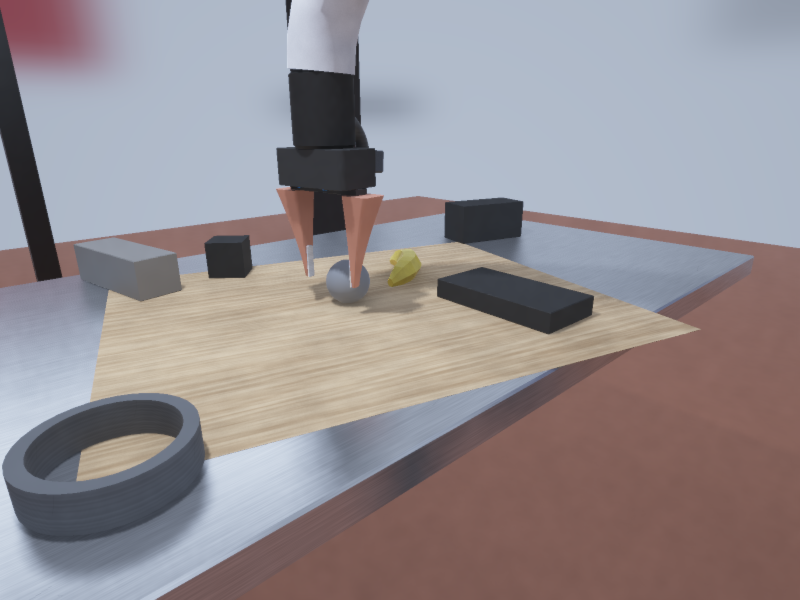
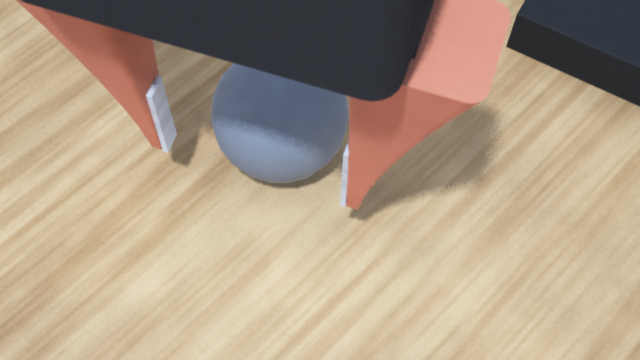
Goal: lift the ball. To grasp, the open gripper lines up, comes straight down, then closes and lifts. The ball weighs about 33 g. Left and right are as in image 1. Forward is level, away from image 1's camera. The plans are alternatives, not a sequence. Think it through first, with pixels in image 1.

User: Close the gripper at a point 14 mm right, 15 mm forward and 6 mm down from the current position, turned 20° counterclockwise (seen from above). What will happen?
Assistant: Open fingertips: (322, 280) and (372, 285)
Their height above the table: 24 mm
Way in: clear.
The fingers overlap it by 23 mm from their tips.
Width at the pads: 46 mm
Once gripped, the pads press on it about 5° from head-on.
Weight: about 33 g
Center of mass: (348, 281), 7 mm horizontally from the middle of where it's gripped
The pads can hold that.
Answer: It's held firmly, and lifts cleanly.

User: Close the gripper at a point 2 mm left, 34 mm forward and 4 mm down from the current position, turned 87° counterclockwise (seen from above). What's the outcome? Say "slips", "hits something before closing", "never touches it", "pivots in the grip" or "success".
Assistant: Open fingertips: (313, 281) and (353, 270)
Their height above the table: 26 mm
Way in: clear.
The fingers overlap it by 14 mm from their tips.
They meet a corner or a slope.
That's too steep for friction to hold.
Answer: slips

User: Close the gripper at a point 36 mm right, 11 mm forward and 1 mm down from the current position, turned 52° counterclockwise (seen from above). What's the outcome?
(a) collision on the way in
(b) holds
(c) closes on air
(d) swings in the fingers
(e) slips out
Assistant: Open fingertips: (338, 281) and (394, 277)
Their height above the table: 29 mm
Way in: a finger hits the ball at (337, 270).
Answer: a
